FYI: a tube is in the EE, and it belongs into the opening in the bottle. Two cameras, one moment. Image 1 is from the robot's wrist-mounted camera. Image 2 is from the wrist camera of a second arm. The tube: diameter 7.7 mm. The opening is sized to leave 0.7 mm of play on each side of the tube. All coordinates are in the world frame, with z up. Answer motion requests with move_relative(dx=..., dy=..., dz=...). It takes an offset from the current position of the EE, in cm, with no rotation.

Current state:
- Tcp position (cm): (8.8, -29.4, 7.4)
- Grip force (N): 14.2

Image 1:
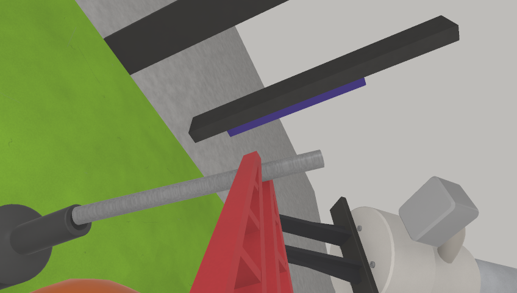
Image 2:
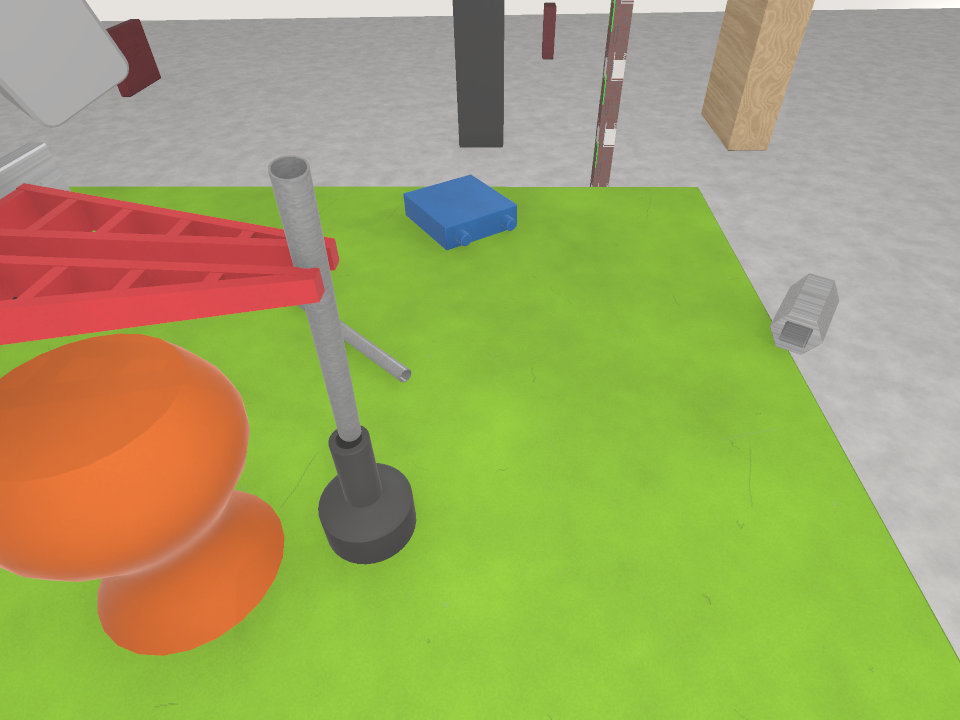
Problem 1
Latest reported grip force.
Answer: 14.2 N
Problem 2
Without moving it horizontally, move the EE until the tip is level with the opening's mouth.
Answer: move_relative(dx=0.0, dy=0.0, dz=-0.1)
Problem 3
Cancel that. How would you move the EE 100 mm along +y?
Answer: move_relative(dx=0.0, dy=10.0, dz=0.0)
